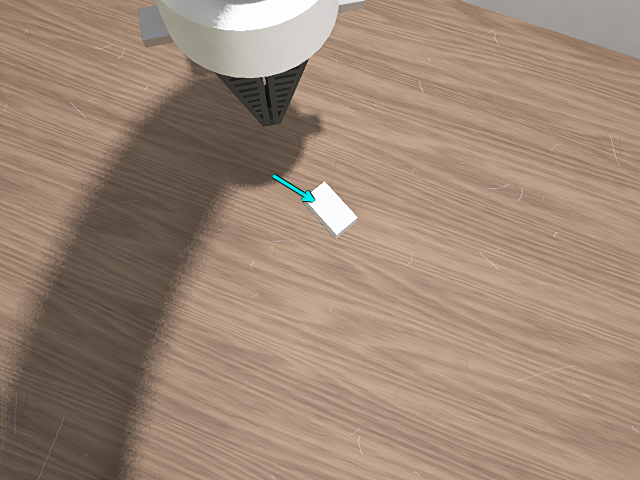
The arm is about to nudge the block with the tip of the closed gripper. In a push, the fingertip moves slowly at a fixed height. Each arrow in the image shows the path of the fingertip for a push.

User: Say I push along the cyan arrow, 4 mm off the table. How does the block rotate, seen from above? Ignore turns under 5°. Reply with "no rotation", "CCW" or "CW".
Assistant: no rotation
